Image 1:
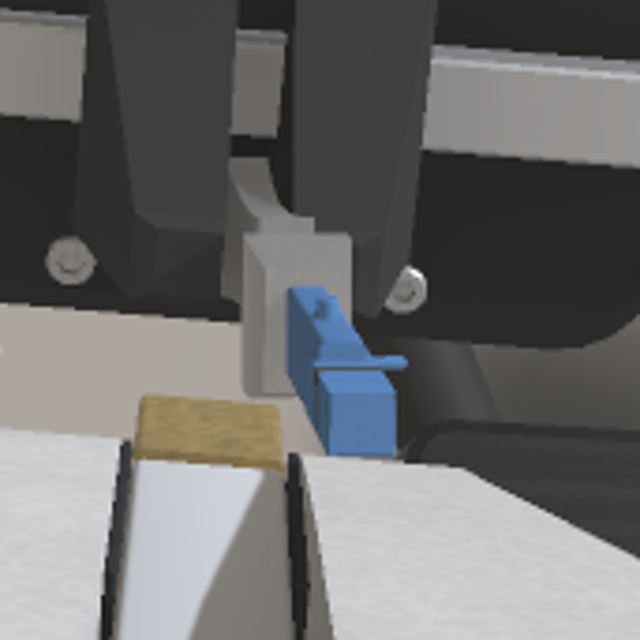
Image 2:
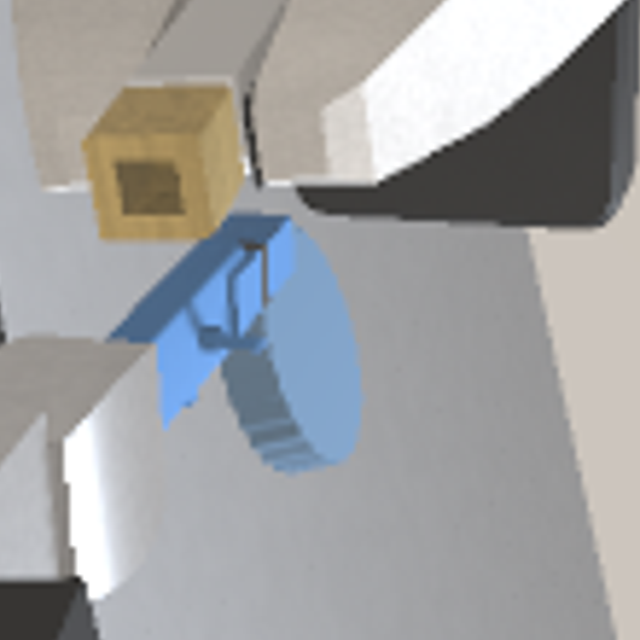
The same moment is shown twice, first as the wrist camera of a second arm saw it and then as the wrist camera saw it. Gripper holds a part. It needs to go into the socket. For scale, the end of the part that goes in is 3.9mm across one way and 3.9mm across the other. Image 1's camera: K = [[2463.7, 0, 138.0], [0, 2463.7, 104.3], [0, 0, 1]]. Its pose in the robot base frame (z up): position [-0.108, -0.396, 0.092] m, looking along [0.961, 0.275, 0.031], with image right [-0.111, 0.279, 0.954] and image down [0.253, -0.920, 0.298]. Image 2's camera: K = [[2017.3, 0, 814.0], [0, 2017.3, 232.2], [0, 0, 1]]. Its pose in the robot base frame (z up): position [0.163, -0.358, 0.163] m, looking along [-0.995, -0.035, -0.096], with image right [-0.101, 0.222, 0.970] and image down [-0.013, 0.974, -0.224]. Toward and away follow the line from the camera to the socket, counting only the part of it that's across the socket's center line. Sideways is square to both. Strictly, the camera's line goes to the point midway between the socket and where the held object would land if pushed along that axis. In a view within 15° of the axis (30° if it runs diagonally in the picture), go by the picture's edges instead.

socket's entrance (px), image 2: (149, 188)
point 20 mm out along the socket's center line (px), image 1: (208, 359)
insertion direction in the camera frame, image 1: [-0.04, 0.20, -0.98]
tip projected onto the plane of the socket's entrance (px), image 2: (283, 203)

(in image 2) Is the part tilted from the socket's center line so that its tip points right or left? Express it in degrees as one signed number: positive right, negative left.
7

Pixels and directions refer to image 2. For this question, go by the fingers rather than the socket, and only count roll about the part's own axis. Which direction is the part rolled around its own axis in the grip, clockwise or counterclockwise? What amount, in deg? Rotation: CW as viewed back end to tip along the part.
clockwise, 4°
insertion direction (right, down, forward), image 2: [-0.02, -0.44, 0.90]
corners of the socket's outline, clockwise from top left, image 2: (113, 161), (174, 160), (184, 215), (123, 217)
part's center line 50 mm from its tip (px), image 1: (267, 267)
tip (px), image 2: (264, 240)

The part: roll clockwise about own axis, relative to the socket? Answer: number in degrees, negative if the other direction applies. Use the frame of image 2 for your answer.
4
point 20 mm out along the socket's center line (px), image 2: (56, 329)
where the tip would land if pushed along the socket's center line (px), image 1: (367, 457)
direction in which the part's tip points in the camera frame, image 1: [0.06, 0.12, -0.99]

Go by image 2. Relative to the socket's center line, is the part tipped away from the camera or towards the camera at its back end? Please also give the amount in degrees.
towards, 1°
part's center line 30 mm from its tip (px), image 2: (78, 446)
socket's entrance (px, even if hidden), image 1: (205, 466)
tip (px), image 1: (361, 424)

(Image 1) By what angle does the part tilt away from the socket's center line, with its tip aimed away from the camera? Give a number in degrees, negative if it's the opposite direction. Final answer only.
-4
